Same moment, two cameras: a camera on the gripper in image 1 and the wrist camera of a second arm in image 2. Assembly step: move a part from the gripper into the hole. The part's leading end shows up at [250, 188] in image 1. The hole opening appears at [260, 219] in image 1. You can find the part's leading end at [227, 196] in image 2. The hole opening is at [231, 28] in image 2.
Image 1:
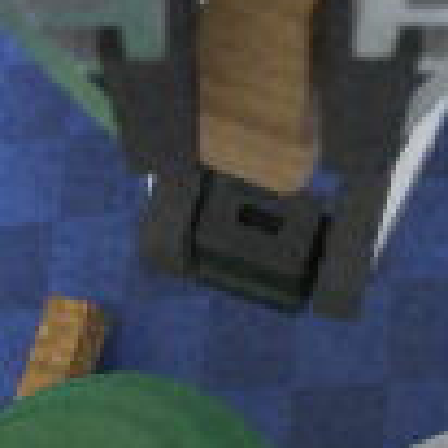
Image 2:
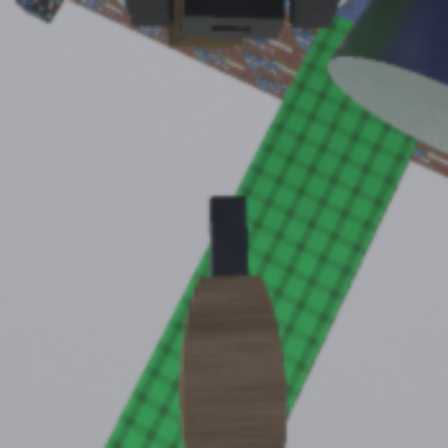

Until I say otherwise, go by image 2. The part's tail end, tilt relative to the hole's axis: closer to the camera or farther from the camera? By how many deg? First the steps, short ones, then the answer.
If it were straight, the part would be seen about 85° from end-on
It's seen about 85° from end-on
Its tail end leans 85 - 85 = 0°
Answer: 0°
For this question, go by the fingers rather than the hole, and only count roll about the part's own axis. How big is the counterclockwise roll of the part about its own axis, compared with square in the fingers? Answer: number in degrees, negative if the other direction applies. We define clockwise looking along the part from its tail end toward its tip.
-22
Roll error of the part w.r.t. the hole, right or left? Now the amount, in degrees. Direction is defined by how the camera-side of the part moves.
3° right
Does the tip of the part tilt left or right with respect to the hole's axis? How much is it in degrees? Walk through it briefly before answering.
Tip at [227, 196]
30 mm back along its center line: [232, 397]
If it were straight, that would be at [225, 397]
The difference has a component of 7.4 px right
At about 6.58 px/mm, that's 7.4 / 6.58 = 1.1 mm
Its tail end leans asin(1.1 / 30) = 2° that way, so its tip points left
Answer: 2° left
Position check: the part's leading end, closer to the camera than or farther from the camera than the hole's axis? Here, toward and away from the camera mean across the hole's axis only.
farther
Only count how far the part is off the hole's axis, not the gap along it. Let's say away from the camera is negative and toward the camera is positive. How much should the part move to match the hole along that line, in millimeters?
+2.8 mm
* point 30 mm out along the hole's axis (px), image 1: [257, 162]
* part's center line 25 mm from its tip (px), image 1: [254, 134]
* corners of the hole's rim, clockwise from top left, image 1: [242, 203], [284, 216], [278, 236], [235, 222]
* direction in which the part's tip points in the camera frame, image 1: [-0.02, 0.27, 0.96]
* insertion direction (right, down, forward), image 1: [0.02, 0.29, 0.96]
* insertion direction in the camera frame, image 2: [0.01, -0.96, 0.27]
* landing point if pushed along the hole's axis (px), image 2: [229, 33]
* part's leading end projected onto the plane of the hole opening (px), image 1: [253, 237]
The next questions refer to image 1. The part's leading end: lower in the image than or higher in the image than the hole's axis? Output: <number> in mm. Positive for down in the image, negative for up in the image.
+2.6
